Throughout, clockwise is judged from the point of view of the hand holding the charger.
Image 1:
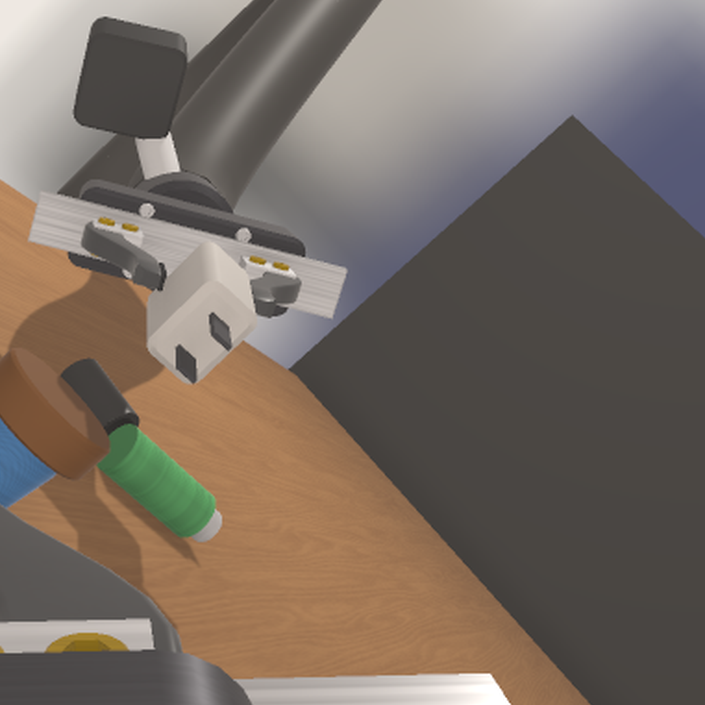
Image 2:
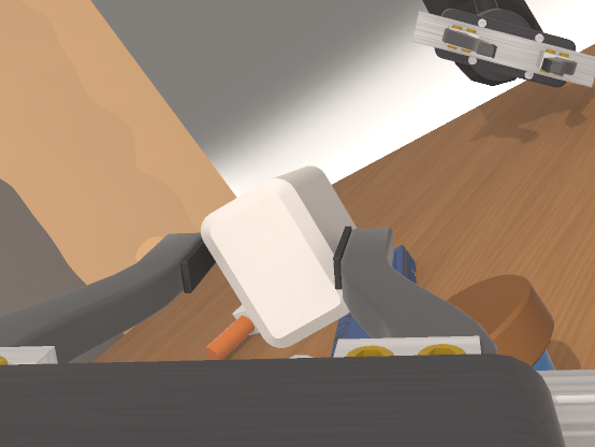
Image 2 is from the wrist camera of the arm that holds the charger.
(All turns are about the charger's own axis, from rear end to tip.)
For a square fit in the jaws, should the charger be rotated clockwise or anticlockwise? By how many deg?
clockwise, 28°

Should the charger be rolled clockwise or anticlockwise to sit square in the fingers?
clockwise
